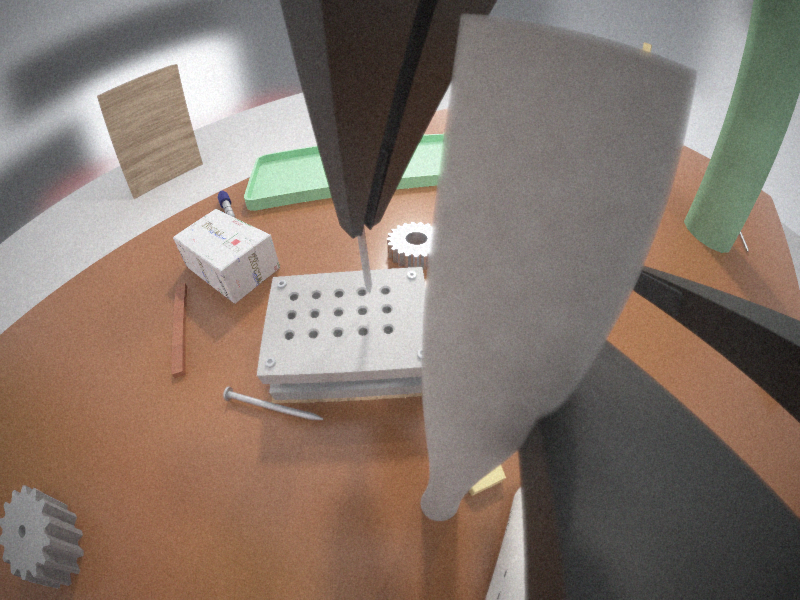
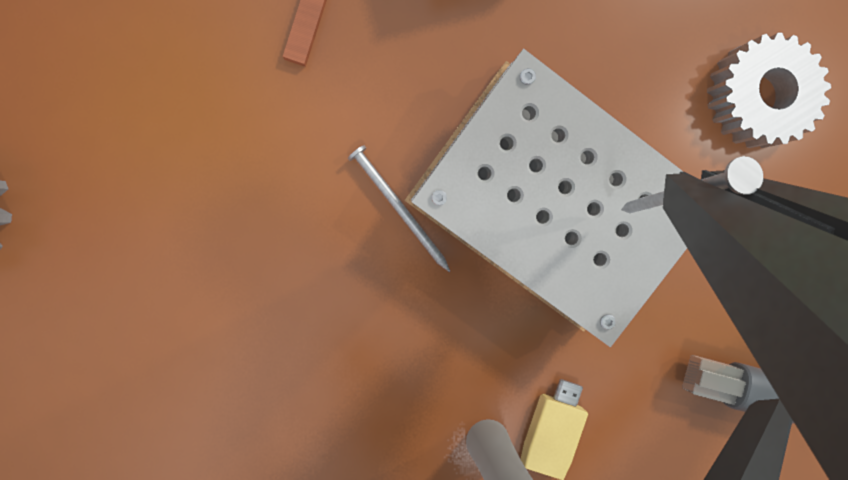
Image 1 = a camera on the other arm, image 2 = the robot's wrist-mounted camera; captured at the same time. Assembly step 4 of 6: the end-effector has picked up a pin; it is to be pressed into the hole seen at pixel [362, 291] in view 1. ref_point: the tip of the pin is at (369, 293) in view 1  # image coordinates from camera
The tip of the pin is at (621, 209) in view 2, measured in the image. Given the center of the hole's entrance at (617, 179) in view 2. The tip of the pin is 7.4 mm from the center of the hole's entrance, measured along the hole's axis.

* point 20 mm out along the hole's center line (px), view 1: (357, 259)
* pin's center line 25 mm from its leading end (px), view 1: (362, 242)
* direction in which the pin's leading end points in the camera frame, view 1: [0.06, 0.75, 0.65]
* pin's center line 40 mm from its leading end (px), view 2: (715, 183)
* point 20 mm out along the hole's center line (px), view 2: (648, 178)
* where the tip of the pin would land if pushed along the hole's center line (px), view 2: (611, 208)
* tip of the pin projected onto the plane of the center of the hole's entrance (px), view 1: (371, 304)
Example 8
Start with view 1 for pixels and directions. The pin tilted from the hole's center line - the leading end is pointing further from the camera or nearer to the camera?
nearer
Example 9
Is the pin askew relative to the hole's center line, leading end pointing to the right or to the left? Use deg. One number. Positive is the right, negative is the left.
2
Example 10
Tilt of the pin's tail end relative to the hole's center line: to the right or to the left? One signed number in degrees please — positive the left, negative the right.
2
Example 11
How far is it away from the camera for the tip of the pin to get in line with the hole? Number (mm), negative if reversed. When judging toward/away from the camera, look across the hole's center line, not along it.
7.7
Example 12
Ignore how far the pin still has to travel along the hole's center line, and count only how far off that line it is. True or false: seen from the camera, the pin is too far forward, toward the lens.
True
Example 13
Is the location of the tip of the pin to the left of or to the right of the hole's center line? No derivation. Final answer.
right
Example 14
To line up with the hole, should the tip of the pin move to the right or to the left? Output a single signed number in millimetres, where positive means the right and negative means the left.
-3.3
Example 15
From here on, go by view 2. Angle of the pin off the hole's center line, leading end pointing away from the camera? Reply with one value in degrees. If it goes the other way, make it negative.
-4
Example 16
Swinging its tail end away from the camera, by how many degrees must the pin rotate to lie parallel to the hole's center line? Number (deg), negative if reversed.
-4
